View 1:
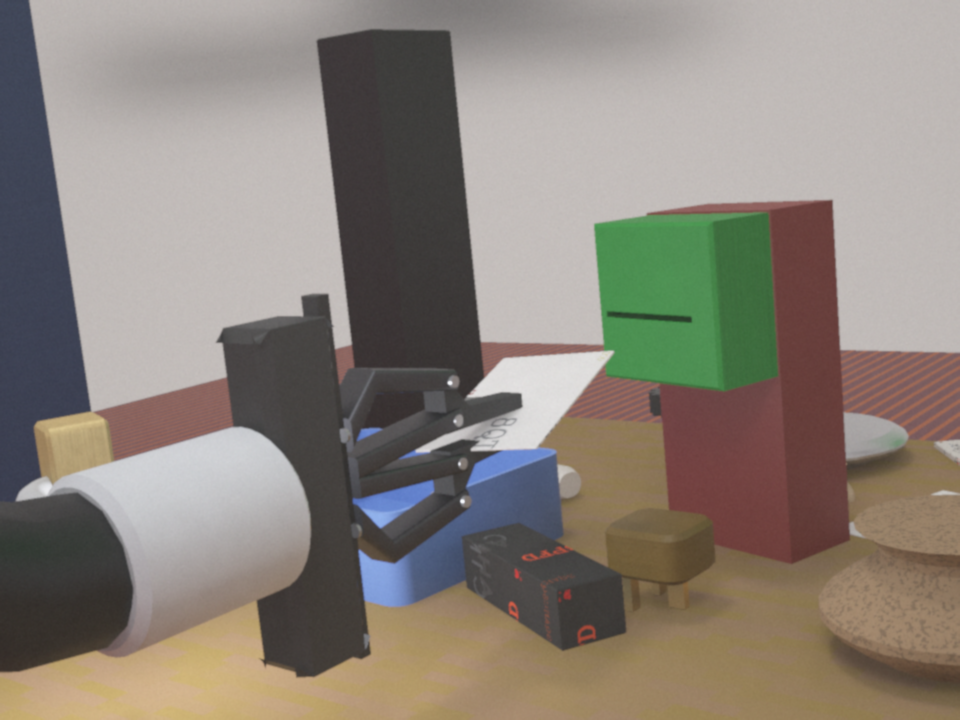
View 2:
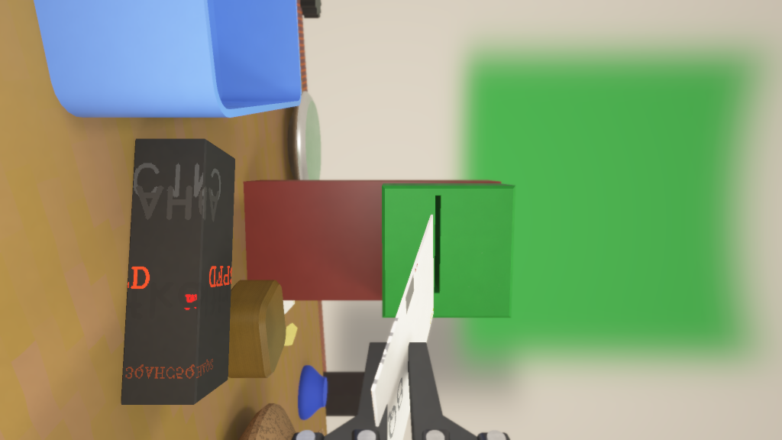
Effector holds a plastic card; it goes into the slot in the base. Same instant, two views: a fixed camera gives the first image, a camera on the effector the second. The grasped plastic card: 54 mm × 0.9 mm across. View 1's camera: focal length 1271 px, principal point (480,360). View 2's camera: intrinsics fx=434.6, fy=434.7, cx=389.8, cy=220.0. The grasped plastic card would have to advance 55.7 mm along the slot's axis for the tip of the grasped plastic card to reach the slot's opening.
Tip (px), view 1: (558,355)
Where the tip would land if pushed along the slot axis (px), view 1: (648,334)
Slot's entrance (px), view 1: (647,317)
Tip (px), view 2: (432,267)
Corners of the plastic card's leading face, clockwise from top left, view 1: (506,357), (611,350), (611,352), (507,359)
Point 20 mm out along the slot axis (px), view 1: (615,323)
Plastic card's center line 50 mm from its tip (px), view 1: (512,407)
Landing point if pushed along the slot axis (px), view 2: (422,245)
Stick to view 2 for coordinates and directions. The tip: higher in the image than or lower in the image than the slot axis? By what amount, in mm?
Lower, 0.1 mm
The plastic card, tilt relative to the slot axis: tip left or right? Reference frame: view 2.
Right
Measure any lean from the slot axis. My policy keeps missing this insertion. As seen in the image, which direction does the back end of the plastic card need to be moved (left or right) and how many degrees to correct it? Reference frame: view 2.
Right, 14 degrees
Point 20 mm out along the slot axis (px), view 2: (441,251)
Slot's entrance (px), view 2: (437,244)
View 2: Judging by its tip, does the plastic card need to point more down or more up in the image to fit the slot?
down
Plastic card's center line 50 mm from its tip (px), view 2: (407,354)
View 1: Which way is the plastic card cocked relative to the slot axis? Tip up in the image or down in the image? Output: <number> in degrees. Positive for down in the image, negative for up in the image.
-19
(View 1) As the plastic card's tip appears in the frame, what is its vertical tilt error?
Tip tilted up
